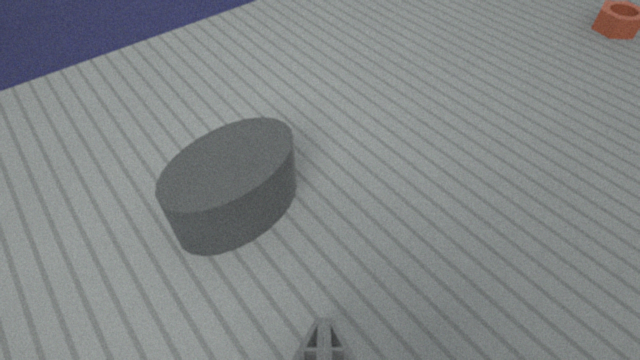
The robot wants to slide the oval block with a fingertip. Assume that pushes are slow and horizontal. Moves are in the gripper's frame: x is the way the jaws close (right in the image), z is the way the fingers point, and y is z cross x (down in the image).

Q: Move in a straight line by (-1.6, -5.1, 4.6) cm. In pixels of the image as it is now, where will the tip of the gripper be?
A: (287, 173)

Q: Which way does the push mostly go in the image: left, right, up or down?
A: up

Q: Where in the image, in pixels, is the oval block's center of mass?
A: (234, 184)

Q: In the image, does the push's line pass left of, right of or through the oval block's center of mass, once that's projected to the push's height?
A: Right of it

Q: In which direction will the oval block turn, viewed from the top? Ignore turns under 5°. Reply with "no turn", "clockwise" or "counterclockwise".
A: counterclockwise

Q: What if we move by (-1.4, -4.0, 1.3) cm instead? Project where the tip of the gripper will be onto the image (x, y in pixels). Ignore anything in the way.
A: (285, 206)

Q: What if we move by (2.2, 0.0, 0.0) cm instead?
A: (390, 328)

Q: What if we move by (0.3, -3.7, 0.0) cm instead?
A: (332, 217)

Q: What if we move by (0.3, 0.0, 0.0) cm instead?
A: (334, 328)

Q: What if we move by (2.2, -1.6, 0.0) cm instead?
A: (388, 279)

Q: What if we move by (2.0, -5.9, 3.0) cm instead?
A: (373, 154)
